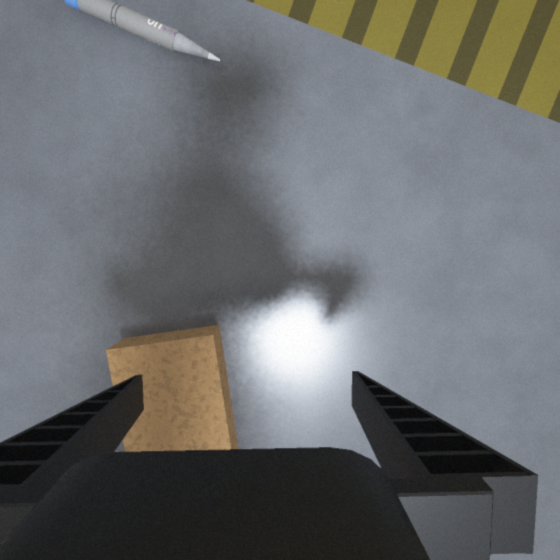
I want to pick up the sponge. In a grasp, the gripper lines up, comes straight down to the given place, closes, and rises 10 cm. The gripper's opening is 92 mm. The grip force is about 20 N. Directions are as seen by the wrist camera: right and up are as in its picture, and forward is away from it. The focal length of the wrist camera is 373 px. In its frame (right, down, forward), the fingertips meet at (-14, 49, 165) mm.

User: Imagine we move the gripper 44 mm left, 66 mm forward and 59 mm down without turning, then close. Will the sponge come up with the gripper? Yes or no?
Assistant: Yes
